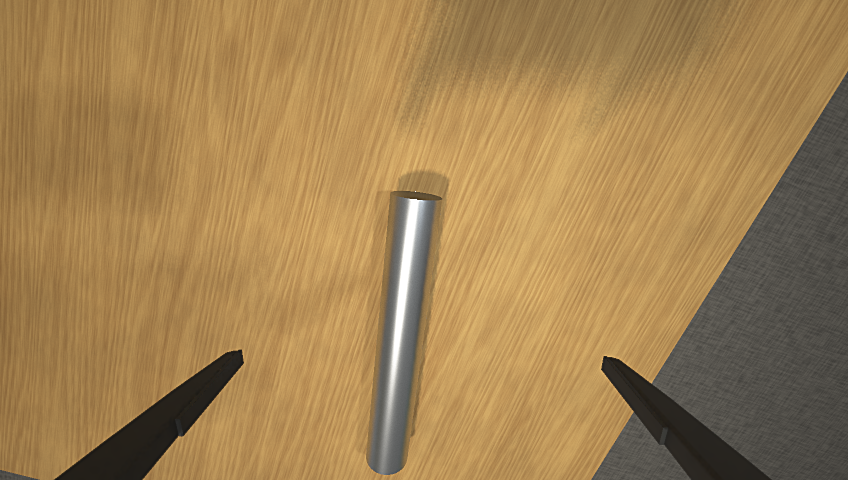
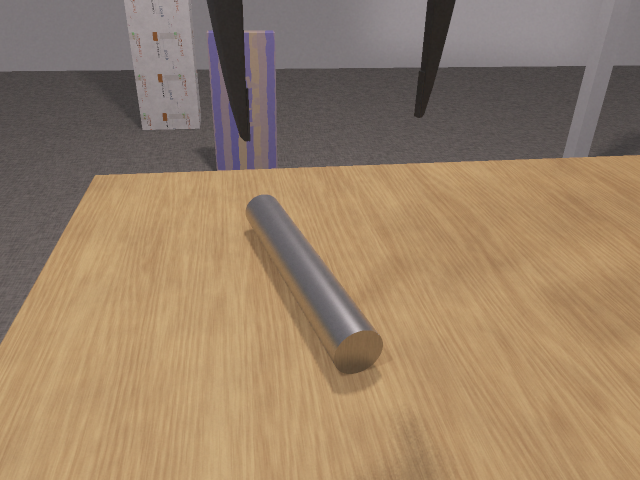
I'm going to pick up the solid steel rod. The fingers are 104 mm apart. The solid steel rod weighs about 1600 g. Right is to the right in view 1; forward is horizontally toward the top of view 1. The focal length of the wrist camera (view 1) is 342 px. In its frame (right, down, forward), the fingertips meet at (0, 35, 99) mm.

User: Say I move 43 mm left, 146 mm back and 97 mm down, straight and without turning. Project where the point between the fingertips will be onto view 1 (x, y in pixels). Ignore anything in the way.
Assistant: (360, 458)

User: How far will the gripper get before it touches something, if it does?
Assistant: All the way
